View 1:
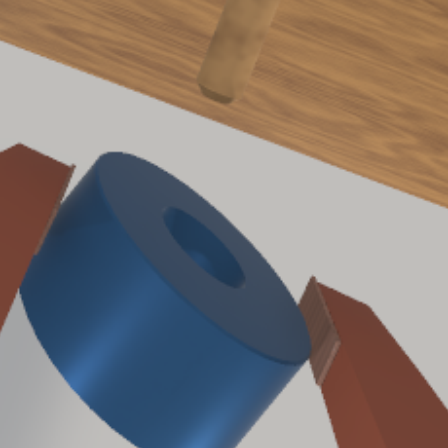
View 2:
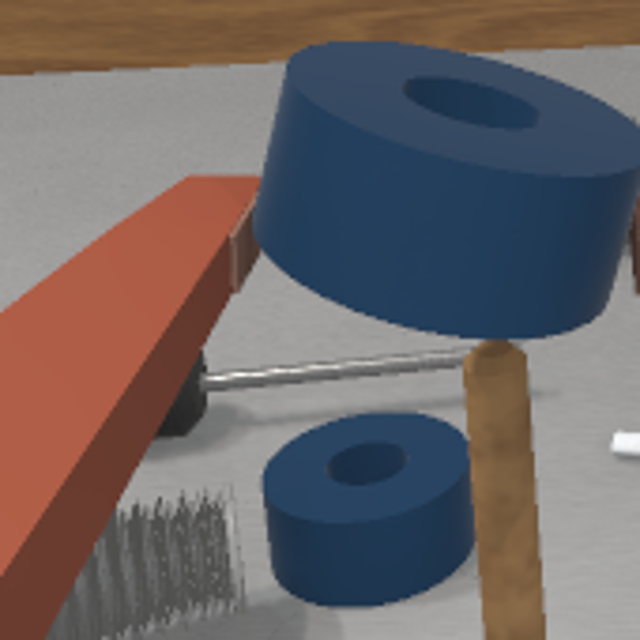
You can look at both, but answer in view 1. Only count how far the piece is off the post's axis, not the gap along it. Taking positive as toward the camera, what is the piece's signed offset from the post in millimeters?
+10.4 mm
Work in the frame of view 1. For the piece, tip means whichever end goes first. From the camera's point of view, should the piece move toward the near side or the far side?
Toward the far side.
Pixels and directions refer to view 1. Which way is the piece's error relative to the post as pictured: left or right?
Right
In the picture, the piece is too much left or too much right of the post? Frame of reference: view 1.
Too much right
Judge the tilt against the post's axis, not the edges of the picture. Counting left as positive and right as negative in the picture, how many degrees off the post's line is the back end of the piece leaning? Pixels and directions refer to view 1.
18°
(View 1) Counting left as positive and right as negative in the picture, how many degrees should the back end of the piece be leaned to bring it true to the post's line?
-18°
